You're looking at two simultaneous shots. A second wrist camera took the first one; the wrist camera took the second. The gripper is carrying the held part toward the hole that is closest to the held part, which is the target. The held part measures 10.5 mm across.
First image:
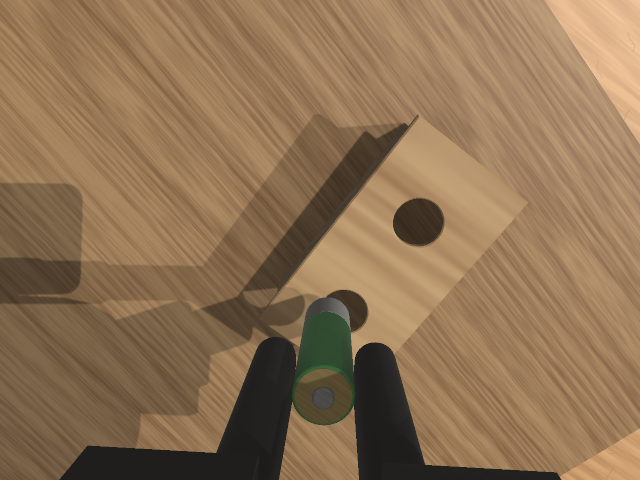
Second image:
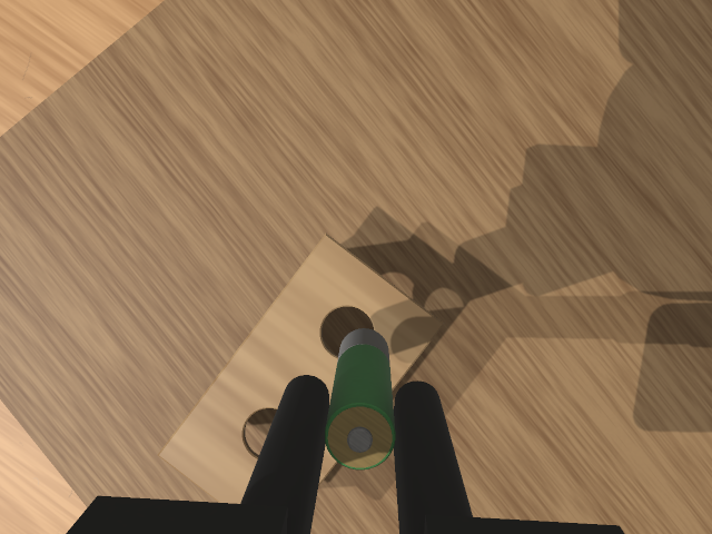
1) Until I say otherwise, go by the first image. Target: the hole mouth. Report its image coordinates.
(343,312)
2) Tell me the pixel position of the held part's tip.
(327,318)
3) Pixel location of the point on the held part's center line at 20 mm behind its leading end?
(325,346)
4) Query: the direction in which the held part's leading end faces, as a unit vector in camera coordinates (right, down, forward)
[0.03, -0.16, 0.99]
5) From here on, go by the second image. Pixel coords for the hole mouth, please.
(347,332)
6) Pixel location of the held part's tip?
(364,351)
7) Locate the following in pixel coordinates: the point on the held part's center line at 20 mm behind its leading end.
(362,383)
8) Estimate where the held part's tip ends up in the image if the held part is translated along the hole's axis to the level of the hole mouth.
(364,345)
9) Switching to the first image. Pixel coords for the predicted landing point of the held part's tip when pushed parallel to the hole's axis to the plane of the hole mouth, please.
(327,302)
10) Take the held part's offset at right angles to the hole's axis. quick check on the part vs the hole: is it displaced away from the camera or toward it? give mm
toward the camera, 3 mm
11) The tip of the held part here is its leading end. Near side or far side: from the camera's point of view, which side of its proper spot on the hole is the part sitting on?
Near side
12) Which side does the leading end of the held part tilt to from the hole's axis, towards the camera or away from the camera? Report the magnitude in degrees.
8° away
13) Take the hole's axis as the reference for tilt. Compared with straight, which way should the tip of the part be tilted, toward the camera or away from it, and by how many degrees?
Toward the camera, 8°
